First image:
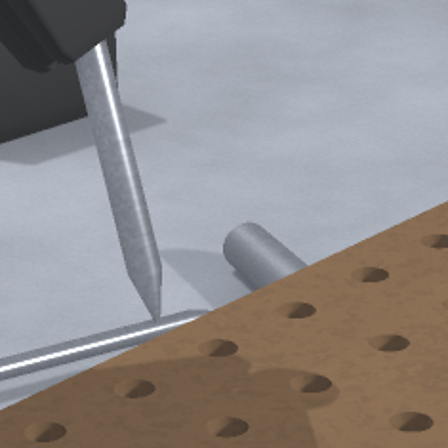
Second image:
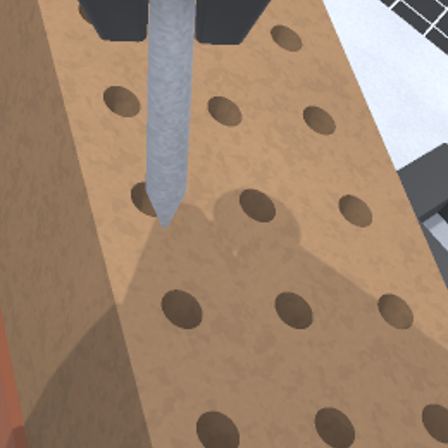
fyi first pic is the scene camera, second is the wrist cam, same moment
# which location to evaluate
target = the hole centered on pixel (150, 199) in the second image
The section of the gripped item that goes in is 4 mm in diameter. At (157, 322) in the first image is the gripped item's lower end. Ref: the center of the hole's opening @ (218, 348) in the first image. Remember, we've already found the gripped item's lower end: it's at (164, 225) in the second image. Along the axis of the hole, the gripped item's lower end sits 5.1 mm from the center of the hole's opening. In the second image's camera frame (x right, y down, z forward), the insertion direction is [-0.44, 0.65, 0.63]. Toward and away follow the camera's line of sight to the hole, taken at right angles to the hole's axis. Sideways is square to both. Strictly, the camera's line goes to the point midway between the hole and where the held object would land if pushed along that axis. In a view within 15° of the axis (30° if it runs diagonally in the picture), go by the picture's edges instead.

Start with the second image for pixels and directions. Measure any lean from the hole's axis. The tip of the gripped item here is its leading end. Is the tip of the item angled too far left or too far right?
Too far right
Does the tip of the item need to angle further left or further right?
Further left
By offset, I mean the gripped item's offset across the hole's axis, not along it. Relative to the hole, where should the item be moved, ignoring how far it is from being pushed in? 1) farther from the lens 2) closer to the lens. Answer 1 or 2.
1
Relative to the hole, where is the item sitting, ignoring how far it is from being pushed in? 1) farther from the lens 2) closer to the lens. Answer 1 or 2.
2
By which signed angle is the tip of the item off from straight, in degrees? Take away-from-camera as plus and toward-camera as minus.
+11°
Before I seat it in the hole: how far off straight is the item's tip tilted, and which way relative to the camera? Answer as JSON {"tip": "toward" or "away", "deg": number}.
{"tip": "away", "deg": 11}
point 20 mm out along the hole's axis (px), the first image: (213, 187)
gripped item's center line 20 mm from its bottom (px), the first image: (115, 151)
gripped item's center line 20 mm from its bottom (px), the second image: (169, 89)
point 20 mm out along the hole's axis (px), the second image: (232, 81)
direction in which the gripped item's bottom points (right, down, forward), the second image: [-0.04, 0.71, 0.71]
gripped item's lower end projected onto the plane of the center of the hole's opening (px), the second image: (144, 253)
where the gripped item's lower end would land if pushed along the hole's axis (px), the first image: (159, 362)
